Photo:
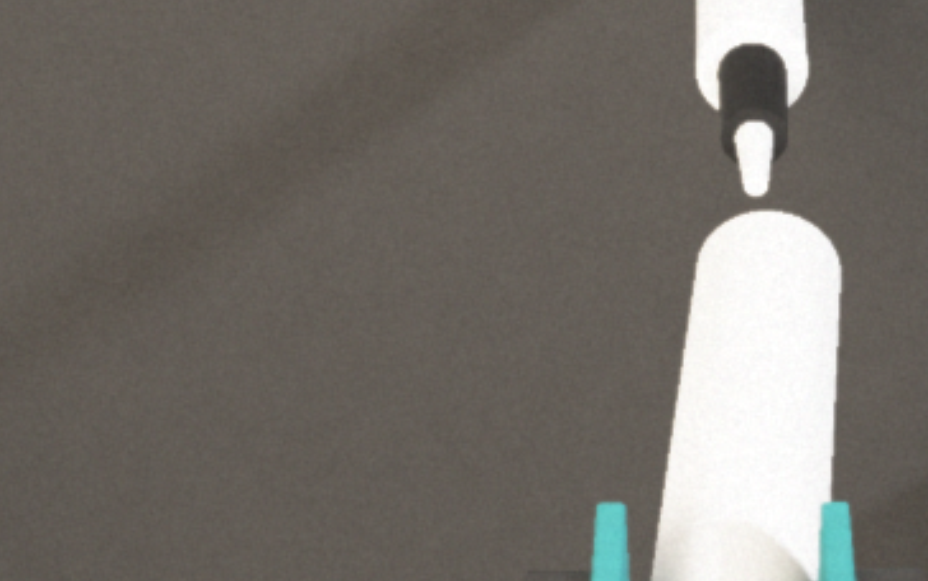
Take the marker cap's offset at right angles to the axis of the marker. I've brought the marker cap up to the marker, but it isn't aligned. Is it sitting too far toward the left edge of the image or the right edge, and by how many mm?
The right edge, 0.8 mm
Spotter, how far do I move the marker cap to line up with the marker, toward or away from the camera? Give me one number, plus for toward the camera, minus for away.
-2.1 mm
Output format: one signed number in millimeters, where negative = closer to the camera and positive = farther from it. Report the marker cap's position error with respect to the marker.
-2.1
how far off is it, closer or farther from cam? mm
closer, 2.1 mm
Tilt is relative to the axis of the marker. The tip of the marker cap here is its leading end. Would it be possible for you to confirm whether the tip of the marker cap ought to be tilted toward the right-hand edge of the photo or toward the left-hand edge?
It ought to be tilted toward the left-hand edge.
